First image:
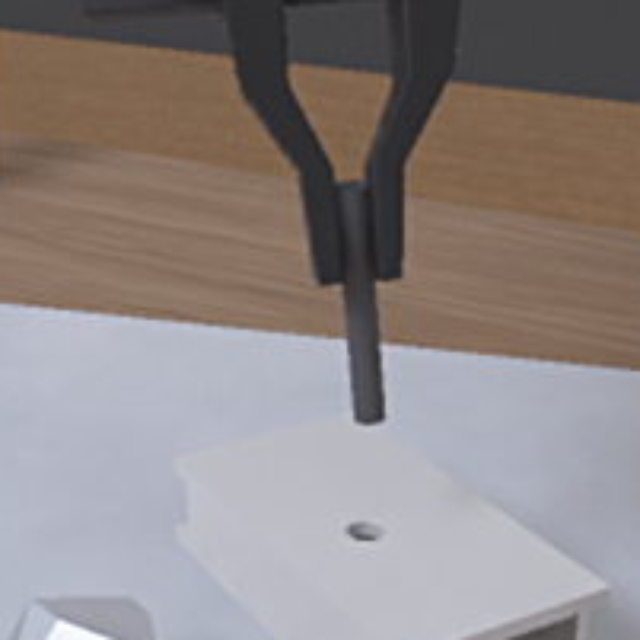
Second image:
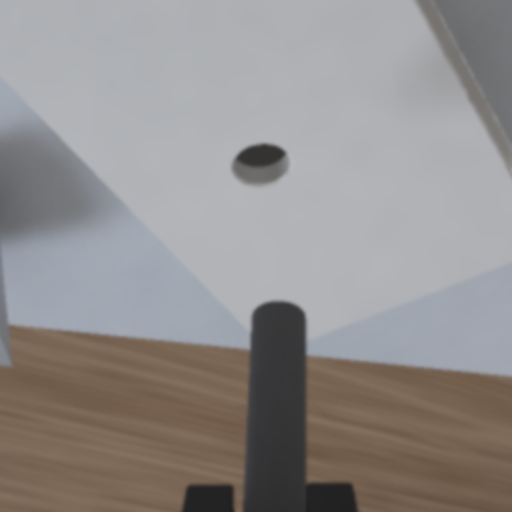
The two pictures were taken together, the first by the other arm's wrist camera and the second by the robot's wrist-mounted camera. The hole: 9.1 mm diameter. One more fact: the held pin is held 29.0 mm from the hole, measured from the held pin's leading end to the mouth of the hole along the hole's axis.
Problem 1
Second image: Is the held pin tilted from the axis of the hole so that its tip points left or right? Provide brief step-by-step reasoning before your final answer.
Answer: Tip at (278, 317)
20 mm back along its center line: (275, 454)
If it were straight, that would be at (293, 453)
The difference has a component of 17.7 px left
At about 8.24 px/mm, that's 17.7 / 8.24 = 2.1 mm
Its back end leans asin(2.1 / 20) = 6° that way, so its tip points right
So: Right
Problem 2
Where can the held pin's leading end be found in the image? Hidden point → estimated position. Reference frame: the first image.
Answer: (369, 417)
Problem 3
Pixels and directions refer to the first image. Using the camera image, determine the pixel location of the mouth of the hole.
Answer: (365, 530)
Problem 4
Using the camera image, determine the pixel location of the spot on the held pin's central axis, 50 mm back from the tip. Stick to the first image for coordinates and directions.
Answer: (352, 207)
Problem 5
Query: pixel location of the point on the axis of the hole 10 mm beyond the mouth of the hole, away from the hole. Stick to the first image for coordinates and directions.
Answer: (367, 492)
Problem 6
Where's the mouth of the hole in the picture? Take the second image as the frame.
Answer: (262, 165)
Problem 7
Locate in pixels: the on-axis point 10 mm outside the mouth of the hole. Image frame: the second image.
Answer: (267, 213)
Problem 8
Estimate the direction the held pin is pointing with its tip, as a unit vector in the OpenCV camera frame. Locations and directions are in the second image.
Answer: [0.02, -0.65, 0.76]
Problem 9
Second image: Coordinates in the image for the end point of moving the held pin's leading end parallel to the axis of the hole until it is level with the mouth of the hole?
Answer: (262, 164)
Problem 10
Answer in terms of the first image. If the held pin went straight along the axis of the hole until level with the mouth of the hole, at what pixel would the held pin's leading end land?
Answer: (365, 530)
